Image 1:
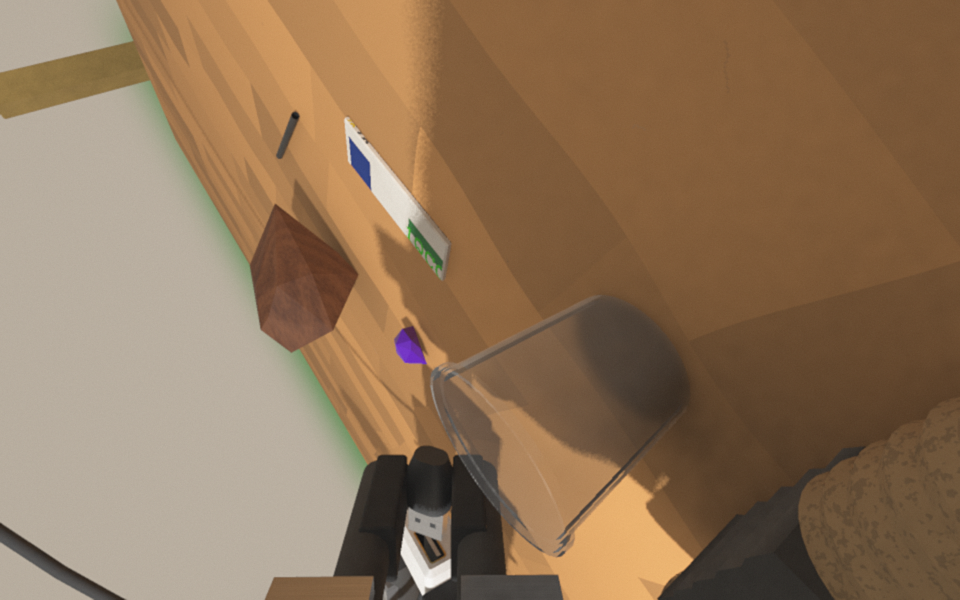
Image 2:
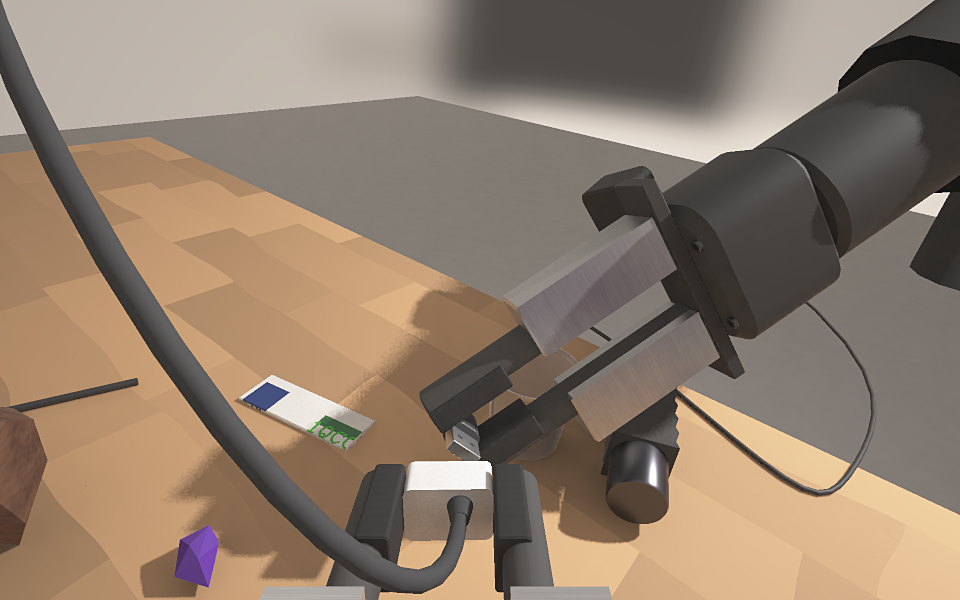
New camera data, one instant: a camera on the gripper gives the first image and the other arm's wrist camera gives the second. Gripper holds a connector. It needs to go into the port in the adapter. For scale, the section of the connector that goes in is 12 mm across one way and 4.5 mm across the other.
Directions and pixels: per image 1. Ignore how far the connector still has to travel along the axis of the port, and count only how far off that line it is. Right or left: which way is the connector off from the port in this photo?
It's off to the left.
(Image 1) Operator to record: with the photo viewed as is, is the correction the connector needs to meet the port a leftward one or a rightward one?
Rightward
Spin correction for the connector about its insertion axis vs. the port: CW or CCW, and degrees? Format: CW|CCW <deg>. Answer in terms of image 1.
CW 38
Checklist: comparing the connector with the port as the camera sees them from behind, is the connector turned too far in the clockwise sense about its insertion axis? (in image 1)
No
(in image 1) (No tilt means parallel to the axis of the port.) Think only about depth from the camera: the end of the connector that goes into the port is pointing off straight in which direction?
Toward the camera
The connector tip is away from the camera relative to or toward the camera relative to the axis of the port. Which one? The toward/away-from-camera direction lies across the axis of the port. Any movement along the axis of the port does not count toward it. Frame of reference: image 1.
Toward
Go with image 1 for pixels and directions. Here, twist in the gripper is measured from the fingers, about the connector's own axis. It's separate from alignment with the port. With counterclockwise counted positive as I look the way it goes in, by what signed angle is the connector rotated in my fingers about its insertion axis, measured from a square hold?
-21°
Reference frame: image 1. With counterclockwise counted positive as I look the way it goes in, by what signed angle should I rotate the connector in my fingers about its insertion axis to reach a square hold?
21°
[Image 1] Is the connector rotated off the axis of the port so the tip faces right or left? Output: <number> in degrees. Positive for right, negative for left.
-3
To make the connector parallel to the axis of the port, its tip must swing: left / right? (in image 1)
Right
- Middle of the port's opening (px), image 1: (429, 543)
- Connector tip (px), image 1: (427, 530)
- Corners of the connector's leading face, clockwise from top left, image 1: (413, 519), (446, 531), (441, 542), (407, 529)
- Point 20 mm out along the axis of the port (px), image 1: (429, 505)
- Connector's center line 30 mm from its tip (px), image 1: (431, 459)
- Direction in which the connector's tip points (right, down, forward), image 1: [-0.08, 0.90, 0.42]
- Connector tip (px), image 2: (463, 453)
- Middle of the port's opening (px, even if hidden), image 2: (460, 473)
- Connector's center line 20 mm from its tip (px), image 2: (460, 427)
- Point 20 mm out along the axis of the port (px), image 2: (461, 439)
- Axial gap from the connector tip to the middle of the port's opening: 9 mm
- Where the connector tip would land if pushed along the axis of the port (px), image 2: (463, 470)
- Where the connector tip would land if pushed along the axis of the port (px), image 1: (427, 547)
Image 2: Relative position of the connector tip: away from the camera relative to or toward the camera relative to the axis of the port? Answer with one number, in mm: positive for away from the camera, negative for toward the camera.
-1
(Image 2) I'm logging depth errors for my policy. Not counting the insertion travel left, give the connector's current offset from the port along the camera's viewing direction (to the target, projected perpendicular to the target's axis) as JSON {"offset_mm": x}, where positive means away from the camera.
{"offset_mm": -1}
